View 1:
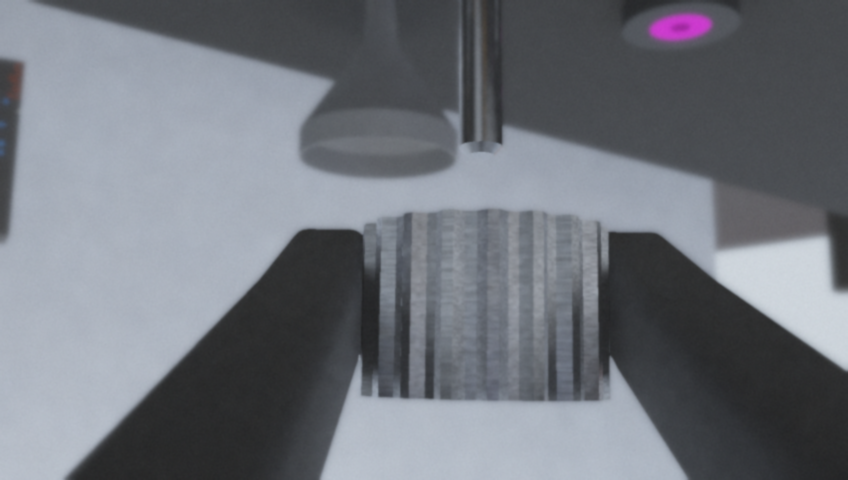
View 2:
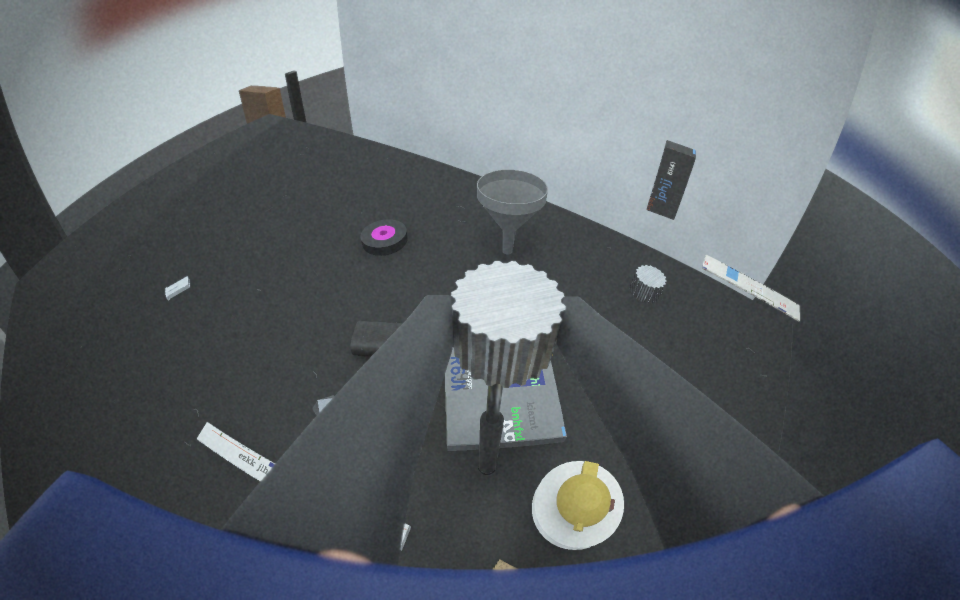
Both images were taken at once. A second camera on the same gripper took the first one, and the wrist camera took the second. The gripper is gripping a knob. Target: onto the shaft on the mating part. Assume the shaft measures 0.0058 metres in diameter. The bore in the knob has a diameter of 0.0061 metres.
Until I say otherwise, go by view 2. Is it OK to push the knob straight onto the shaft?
Not yet. Move the knob 1.1 mm left and 7.5 mm to the far side. Then slide it straight on.
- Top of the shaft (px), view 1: (480, 155)
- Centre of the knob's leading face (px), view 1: (484, 230)
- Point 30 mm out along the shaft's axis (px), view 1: (481, 389)
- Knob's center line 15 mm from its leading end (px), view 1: (483, 357)
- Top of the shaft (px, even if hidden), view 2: (499, 347)
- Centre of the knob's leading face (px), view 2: (503, 345)
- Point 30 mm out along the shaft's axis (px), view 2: (505, 280)
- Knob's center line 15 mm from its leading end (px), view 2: (507, 309)
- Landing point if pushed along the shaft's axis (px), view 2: (500, 366)
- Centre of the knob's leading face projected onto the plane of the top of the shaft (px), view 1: (483, 139)
